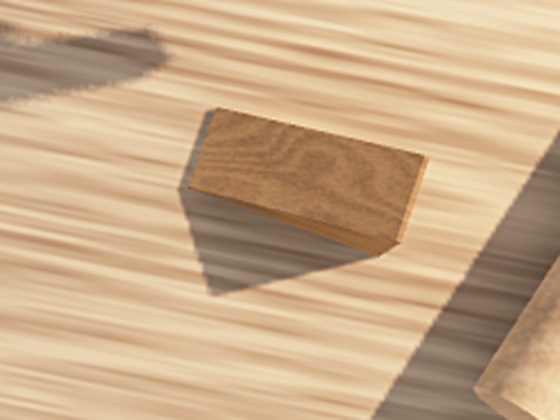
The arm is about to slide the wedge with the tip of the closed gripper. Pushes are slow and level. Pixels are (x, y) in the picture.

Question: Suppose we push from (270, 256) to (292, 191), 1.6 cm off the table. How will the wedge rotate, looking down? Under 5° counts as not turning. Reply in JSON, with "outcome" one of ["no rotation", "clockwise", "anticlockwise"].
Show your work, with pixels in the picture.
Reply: In the picture, it goes mostly up.
The center of mass is at (330, 186).
The push's line passes left of the center of mass.
Pushing up, left of the center of mass, turns it clockwise.
Answer: {"outcome": "clockwise"}
